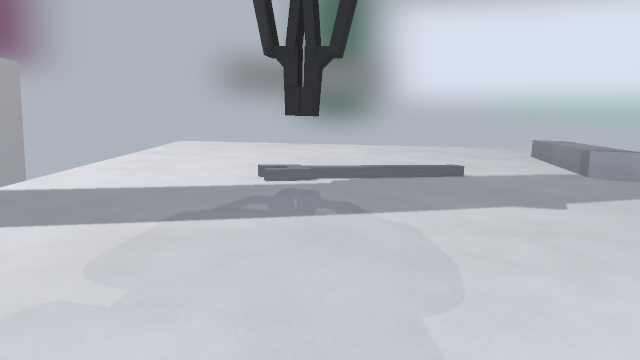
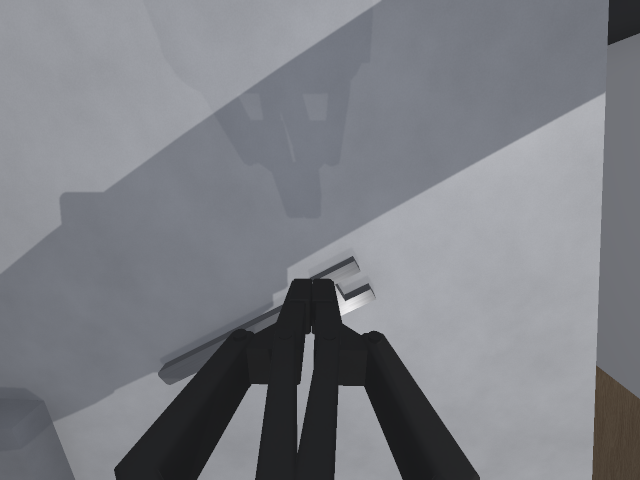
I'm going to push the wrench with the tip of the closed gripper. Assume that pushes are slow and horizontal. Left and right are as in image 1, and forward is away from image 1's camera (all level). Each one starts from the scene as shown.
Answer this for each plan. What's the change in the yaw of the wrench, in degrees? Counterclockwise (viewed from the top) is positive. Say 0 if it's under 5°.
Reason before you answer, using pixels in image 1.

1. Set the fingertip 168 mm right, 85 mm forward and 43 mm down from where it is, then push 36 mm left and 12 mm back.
Center of mass: (359, 171)
Path: (489, 169) to (453, 170)
The line of the push goes through the center of mass.
That leaves almost no lever to turn it.
Answer: 0

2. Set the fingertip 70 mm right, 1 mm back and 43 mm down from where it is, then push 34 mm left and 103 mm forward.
Center of mass: (359, 171)
Path: (398, 179) to (343, 163)
Looking along the push, its line passes 8 mm right of the center of mass.
Pushing on the right turns it counterclockwise.
Answer: 40

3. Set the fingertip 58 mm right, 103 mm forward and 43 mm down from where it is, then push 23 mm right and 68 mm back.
Center of mass: (359, 171)
Path: (366, 164) to (404, 173)
Looking along the push, its line passes 30 mm left of the center of mass.
Pushing on the left turns it clockwise.
Answer: -25

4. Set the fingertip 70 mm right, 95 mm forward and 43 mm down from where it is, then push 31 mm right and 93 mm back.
Center of mass: (359, 171)
Path: (380, 165) to (440, 180)
Looking along the push, its line passes 39 mm left of the center of mass.
Pushing on the left turns it clockwise.
Answer: -43

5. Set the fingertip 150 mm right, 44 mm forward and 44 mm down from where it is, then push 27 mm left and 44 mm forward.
Center of mass: (359, 171)
Path: (485, 175) to (438, 168)
Looking along the push, its line passes 88 mm right of the center of mass.
Pushing on the right turns it counterclockwise.
Answer: 17

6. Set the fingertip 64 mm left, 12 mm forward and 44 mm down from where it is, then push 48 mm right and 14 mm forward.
Center of mass: (359, 171)
Path: (215, 172) to (280, 172)
The line of the push goes through the center of mass.
That leaves almost no lever to turn it.
Answer: 0

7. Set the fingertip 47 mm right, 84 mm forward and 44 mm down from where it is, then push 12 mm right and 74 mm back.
Center of mass: (359, 171)
Path: (357, 166) to (380, 177)
Looking along the push, its line passes 7 mm left of the center of mass.
Pushing on the left turns it clockwise.
Answer: -30

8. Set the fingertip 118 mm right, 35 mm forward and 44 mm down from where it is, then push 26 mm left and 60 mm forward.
Center of mass: (359, 171)
Path: (450, 175) to (404, 166)
Looking along the push, its line passes 63 mm right of the center of mass.
Pushing on the right turns it counterclockwise.
Answer: 28
